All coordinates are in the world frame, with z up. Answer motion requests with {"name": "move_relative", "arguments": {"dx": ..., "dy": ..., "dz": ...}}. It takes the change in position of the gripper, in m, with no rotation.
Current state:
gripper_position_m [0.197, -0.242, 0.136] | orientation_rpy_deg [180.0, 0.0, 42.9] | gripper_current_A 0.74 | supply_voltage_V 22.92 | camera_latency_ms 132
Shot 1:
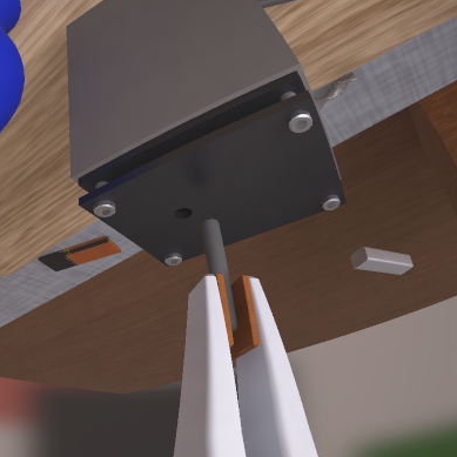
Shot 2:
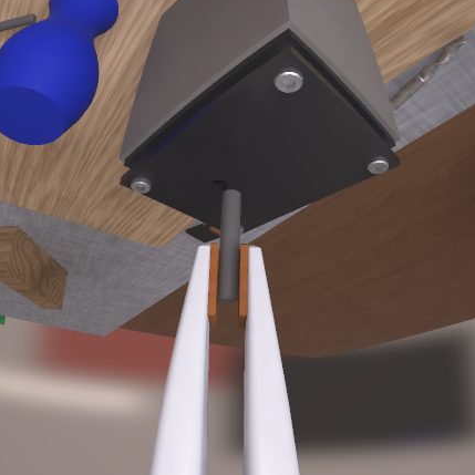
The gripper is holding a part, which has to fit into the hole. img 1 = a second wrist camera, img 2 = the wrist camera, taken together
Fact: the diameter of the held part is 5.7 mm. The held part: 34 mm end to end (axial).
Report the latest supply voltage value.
22.92 V
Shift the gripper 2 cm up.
{"name": "move_relative", "arguments": {"dx": 0.000, "dy": 0.000, "dz": 0.020}}
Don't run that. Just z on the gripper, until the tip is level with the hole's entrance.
{"name": "move_relative", "arguments": {"dx": 0.000, "dy": 0.000, "dz": -0.008}}
